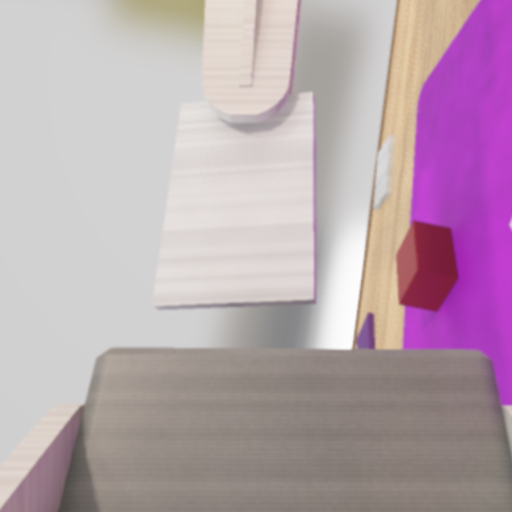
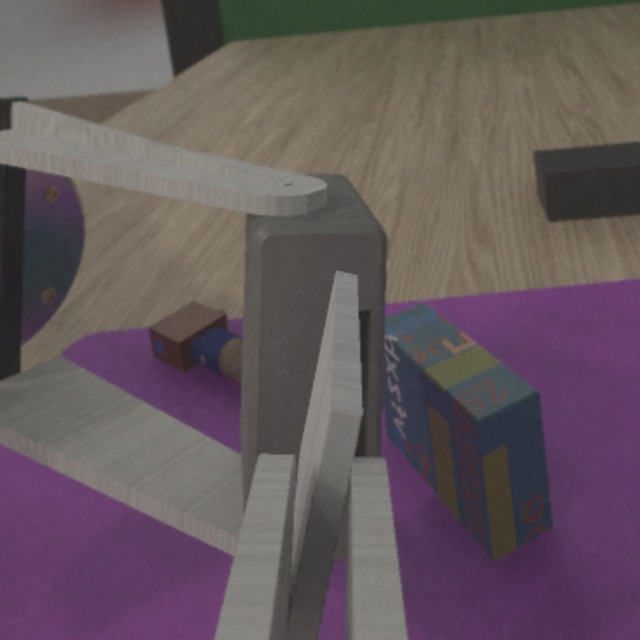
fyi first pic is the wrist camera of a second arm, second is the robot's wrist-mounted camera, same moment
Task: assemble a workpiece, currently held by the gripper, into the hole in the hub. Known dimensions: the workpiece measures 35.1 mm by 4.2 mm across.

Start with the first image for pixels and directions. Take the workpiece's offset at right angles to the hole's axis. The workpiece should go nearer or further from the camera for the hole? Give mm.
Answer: Further, 7.1 mm.
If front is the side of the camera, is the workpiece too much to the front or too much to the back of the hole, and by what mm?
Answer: Too much to the front, 7.1 mm.
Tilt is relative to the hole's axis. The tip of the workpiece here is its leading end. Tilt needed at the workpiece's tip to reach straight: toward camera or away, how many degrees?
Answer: Toward, 9°
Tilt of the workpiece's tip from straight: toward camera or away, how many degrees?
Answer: Away, 9°
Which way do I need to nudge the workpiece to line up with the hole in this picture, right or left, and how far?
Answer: Right, 14.2 mm
